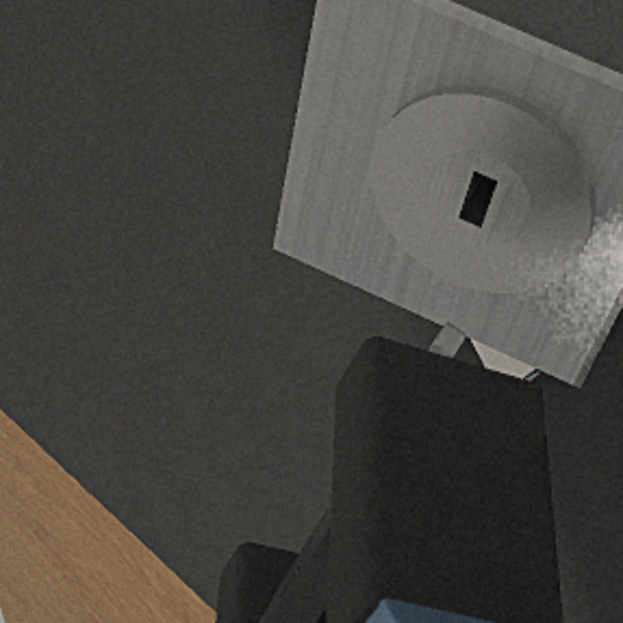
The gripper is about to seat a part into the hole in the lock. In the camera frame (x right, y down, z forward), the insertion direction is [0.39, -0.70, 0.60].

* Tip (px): (452, 332)

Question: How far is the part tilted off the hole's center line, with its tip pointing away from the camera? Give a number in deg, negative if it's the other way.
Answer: 5

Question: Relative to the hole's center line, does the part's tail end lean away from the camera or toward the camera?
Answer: Toward

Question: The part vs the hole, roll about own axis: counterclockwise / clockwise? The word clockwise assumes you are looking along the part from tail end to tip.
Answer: Clockwise
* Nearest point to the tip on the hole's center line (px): (445, 253)

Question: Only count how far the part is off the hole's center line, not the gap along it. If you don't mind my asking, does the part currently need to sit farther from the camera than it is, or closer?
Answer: closer

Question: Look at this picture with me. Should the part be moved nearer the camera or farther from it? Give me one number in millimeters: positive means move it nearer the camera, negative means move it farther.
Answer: +10 mm

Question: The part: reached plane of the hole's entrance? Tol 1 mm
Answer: No
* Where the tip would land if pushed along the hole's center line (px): (482, 278)
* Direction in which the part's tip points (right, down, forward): [0.37, -0.65, 0.66]
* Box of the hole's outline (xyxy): [458, 170, 498, 228]
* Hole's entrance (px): (477, 199)
